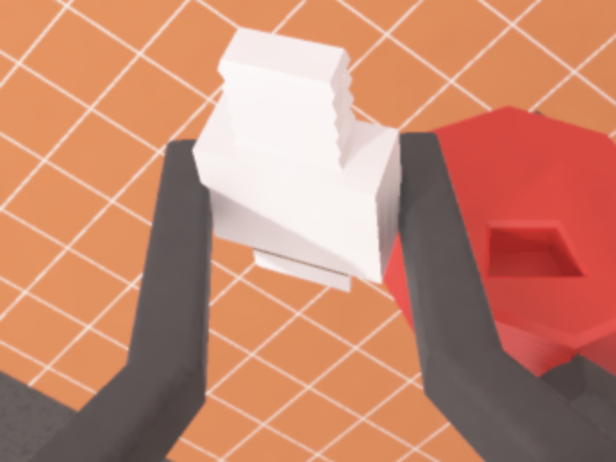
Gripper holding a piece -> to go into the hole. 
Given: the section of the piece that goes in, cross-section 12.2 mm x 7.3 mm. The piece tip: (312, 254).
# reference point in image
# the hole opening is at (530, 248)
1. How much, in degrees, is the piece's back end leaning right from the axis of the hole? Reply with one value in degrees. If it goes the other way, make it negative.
-7
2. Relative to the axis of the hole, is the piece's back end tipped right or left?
Left
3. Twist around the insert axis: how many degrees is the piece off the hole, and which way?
23°, clockwise
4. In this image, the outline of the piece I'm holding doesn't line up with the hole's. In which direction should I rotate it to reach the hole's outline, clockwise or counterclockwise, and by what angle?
Counterclockwise, 23°.
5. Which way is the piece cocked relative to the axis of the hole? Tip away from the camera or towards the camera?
Away
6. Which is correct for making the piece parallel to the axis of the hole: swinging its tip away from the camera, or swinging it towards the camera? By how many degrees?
6° towards
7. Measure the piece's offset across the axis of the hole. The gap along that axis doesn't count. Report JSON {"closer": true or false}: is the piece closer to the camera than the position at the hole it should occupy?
{"closer": true}
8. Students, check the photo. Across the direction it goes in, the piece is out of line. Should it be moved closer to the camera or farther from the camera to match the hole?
Farther
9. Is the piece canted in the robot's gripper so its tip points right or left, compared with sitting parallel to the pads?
Right
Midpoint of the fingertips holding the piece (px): (302, 162)
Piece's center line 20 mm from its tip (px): (298, 156)
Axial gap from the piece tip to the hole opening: 3 mm
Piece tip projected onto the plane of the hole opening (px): (311, 266)
